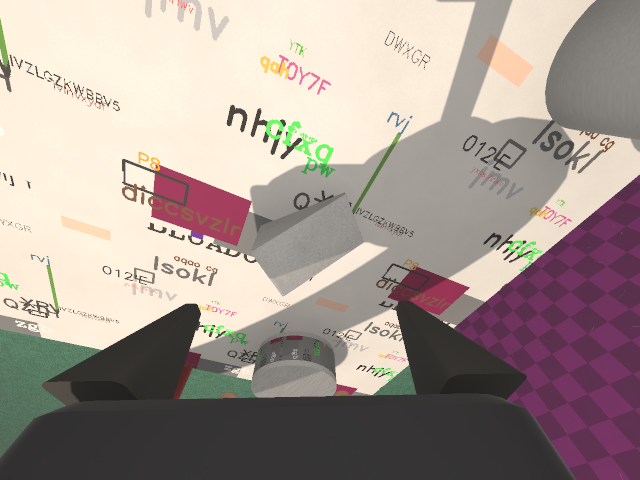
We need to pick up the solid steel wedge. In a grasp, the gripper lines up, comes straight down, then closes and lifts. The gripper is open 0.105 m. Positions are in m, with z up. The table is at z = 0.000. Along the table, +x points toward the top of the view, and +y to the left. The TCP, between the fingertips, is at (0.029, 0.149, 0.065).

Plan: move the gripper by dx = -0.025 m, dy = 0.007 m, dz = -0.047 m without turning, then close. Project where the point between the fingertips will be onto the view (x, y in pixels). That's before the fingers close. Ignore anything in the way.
(294, 281)

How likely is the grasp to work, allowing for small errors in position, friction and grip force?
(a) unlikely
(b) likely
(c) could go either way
a
